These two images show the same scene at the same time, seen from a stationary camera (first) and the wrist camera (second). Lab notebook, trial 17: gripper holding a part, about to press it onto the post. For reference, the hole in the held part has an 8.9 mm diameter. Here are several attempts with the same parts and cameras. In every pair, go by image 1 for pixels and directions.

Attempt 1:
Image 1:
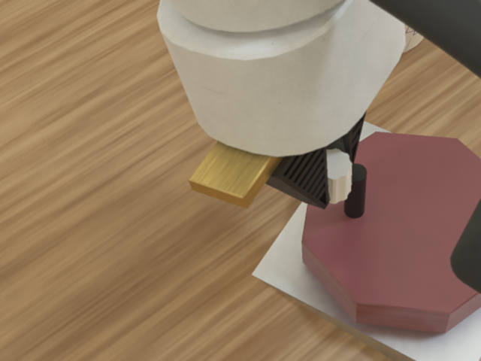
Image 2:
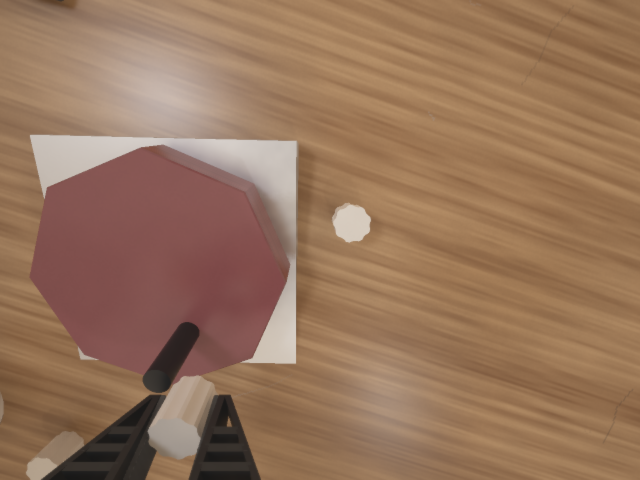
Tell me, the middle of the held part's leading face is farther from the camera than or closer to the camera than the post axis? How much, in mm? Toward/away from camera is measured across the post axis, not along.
closer, 8 mm

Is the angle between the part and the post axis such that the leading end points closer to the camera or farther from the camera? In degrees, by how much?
0°
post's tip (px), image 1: [355, 172]
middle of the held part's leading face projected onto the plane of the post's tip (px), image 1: [332, 189]

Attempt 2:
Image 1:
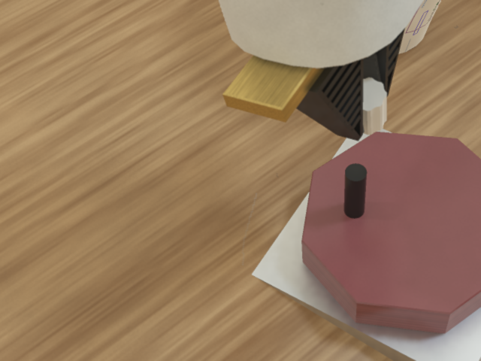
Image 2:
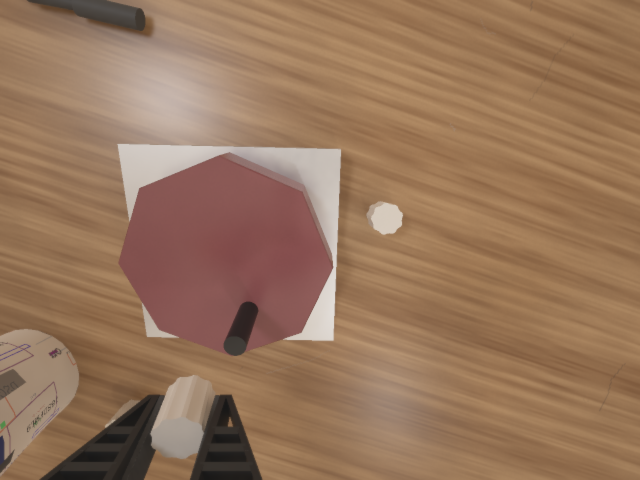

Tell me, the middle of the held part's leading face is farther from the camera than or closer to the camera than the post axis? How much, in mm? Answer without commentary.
farther, 7 mm

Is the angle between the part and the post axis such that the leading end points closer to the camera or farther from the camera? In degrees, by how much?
farther, 7°
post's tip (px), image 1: [355, 172]
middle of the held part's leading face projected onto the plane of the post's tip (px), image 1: [364, 158]

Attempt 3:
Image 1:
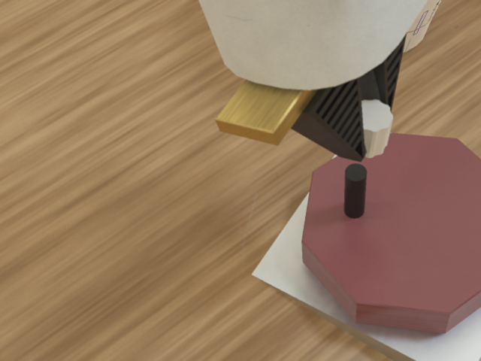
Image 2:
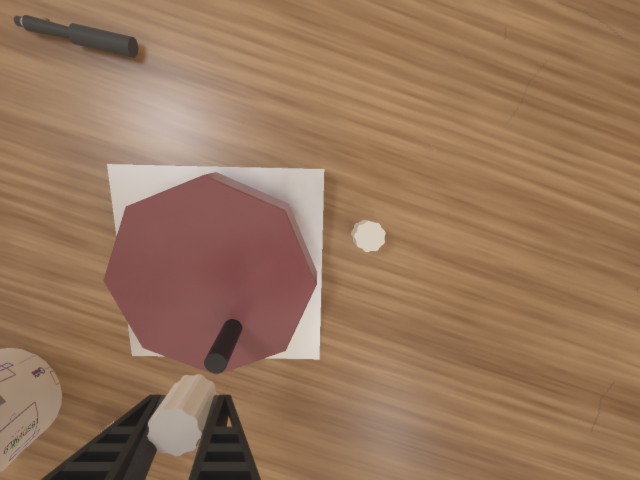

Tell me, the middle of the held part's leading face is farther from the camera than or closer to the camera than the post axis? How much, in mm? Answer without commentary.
closer, 2 mm

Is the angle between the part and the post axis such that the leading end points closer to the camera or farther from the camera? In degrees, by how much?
farther, 2°
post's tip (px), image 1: [355, 172]
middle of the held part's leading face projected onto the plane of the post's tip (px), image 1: [365, 177]
